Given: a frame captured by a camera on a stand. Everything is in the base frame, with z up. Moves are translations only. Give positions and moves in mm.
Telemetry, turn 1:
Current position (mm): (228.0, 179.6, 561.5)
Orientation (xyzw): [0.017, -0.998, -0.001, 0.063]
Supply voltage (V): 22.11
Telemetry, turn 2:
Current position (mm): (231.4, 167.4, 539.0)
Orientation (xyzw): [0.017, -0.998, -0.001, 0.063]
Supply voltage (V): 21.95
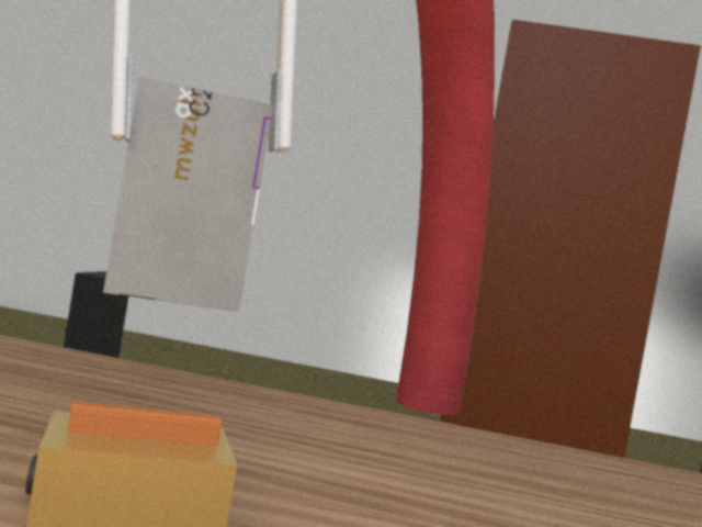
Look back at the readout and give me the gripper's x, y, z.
(231.4, 167.4, 539.0)
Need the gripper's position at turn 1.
(228.0, 179.6, 561.5)
